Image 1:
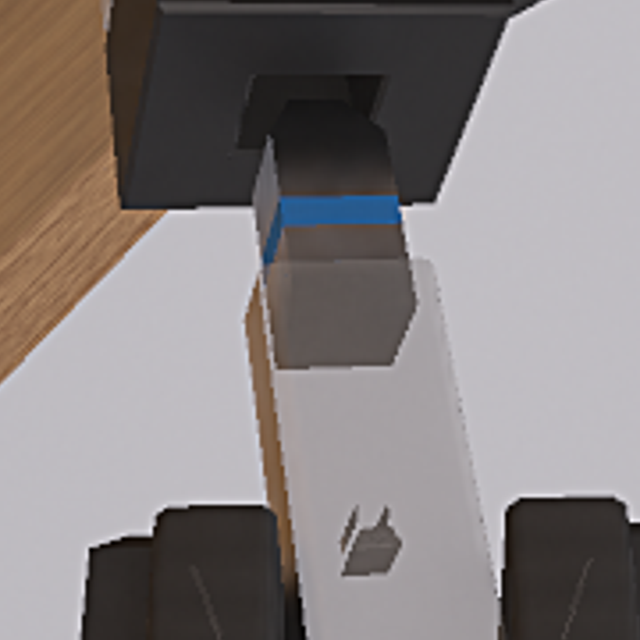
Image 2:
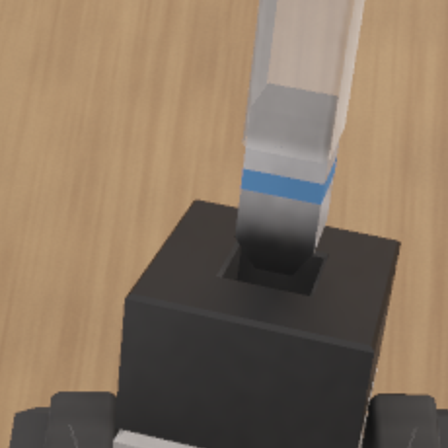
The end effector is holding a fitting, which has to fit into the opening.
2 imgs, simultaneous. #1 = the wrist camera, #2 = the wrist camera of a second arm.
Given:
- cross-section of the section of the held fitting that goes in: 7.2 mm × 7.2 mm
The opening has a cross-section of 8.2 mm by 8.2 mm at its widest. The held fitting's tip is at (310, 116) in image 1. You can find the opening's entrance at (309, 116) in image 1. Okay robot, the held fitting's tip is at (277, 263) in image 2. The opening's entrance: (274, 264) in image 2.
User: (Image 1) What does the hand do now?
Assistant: It's lined up and straight, so slide it straight in.
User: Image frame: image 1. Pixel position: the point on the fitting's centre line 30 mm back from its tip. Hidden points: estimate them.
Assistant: (382, 564)
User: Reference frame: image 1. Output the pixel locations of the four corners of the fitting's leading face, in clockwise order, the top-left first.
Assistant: (287, 100), (342, 100), (332, 132), (278, 132)
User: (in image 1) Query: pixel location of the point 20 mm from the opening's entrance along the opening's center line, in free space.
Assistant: (353, 399)
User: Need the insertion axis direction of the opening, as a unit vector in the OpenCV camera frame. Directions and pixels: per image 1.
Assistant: [-0.16, -0.80, 0.58]
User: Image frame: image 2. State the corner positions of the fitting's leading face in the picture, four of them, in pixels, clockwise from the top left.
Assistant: (263, 251), (299, 259), (292, 276), (254, 268)
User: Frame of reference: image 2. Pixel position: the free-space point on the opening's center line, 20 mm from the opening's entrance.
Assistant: (303, 59)
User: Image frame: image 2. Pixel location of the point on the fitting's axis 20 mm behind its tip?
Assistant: (306, 57)
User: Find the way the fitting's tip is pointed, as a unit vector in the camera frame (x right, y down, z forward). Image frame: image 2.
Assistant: [-0.12, 0.90, 0.41]
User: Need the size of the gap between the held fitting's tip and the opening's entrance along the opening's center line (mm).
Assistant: 0.2 mm
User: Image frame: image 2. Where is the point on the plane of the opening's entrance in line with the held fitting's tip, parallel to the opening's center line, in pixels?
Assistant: (277, 265)
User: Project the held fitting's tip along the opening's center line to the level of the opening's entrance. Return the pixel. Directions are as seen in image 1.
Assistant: (309, 114)
